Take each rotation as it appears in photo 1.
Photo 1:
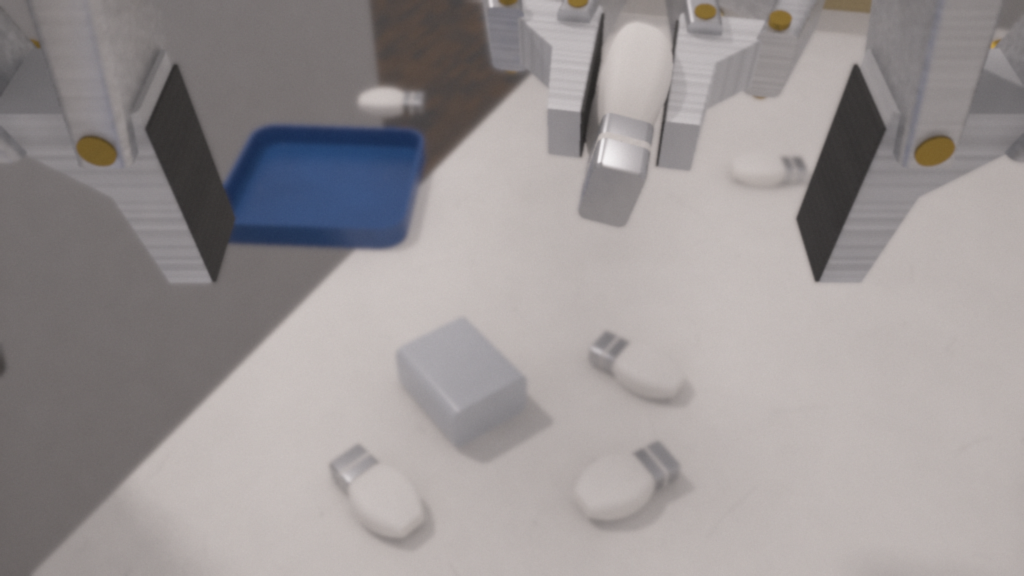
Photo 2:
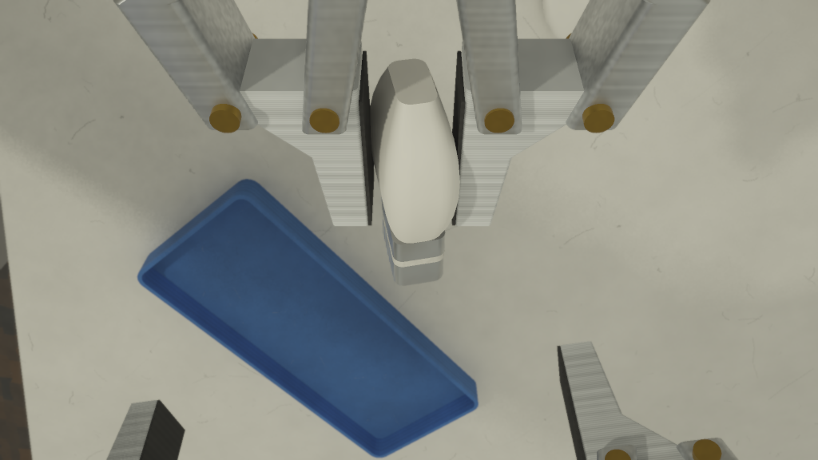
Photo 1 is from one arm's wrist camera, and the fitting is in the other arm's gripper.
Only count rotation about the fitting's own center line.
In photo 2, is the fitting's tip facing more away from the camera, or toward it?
Away
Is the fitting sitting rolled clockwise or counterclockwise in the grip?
Clockwise
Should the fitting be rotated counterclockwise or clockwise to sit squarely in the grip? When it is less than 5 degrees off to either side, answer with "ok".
Counterclockwise
